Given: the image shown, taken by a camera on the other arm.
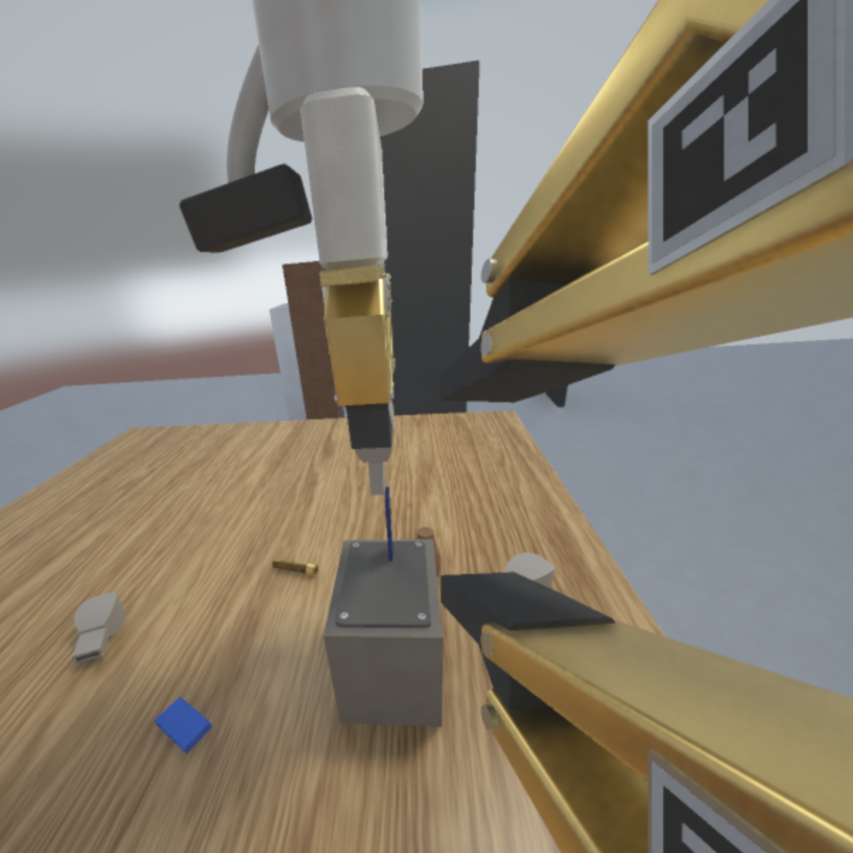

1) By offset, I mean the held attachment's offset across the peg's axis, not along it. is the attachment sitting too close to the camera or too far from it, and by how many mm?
too far from the camera, 3 mm
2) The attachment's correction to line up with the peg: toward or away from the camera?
Toward
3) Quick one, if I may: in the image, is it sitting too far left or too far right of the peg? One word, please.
left
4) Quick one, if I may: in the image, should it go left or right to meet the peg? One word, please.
right
